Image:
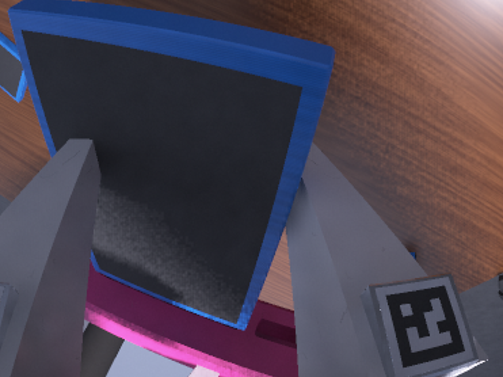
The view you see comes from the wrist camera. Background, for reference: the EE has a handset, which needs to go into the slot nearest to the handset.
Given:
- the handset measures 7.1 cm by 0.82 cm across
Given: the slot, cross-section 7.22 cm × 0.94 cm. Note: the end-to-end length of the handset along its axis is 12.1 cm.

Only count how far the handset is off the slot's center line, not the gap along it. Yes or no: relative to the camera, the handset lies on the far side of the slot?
No

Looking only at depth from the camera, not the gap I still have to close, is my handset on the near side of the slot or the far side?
It's on the near side.

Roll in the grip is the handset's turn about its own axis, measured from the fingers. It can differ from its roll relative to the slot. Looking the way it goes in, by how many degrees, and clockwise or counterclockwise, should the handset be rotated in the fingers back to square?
It should be rotated 23° counterclockwise back to square.

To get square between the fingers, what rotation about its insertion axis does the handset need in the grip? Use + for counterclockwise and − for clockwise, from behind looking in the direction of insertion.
23°

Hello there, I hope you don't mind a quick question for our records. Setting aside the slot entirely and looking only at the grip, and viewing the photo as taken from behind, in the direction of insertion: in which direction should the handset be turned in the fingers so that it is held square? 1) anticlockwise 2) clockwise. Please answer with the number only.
1
